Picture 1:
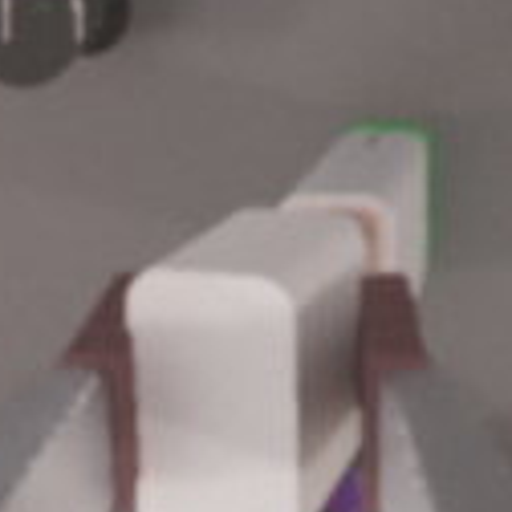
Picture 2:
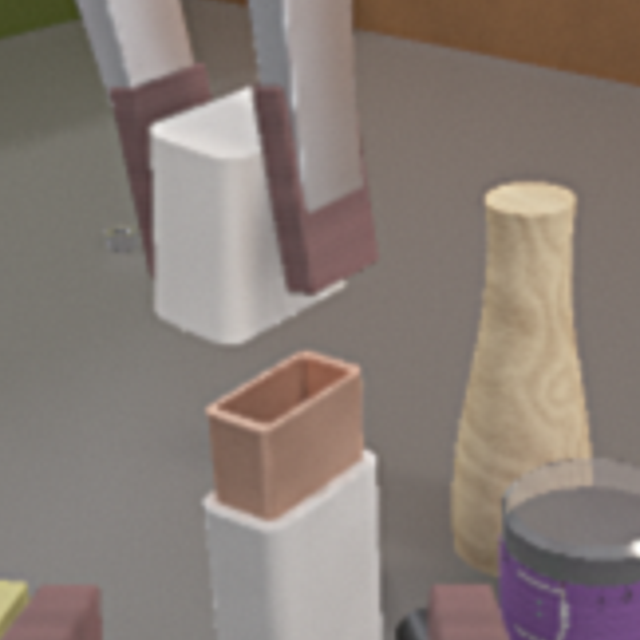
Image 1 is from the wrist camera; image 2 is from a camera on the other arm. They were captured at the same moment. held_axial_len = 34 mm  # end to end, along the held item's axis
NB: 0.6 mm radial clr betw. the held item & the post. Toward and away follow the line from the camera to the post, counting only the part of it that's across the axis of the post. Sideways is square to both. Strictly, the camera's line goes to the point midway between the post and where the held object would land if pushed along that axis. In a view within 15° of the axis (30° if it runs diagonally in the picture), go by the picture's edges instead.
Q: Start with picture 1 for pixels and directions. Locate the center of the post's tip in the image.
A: (318, 331)
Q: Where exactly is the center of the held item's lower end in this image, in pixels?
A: (296, 333)
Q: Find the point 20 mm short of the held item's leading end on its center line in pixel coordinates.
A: (251, 381)
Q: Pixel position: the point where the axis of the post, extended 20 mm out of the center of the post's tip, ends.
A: (296, 374)
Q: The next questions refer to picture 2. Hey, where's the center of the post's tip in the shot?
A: (285, 389)
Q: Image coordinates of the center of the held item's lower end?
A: (253, 296)
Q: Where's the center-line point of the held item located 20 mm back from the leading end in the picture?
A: (254, 195)
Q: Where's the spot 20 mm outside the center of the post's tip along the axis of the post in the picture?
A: (279, 294)
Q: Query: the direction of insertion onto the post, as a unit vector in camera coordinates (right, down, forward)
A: [0.04, 0.85, 0.52]
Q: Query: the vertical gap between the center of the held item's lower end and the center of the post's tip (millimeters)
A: 22
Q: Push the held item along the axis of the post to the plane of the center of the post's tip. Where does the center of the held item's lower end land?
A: (261, 402)
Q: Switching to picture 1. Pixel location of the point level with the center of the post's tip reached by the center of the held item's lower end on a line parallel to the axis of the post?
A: (320, 290)
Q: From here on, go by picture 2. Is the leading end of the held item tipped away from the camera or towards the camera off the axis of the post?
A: away
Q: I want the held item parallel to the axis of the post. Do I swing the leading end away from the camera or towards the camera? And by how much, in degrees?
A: 4° towards
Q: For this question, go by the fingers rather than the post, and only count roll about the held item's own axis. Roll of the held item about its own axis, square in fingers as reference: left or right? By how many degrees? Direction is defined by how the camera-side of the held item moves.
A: 0°
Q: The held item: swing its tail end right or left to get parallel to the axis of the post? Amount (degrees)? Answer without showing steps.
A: 5° left
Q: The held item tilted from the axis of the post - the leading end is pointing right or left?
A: left
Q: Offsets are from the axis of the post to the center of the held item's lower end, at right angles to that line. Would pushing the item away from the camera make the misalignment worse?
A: No
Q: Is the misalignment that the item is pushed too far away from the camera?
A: No
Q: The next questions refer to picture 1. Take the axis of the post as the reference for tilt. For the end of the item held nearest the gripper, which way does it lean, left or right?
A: left
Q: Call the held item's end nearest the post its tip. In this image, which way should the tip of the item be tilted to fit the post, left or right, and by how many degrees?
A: Left, 6 degrees
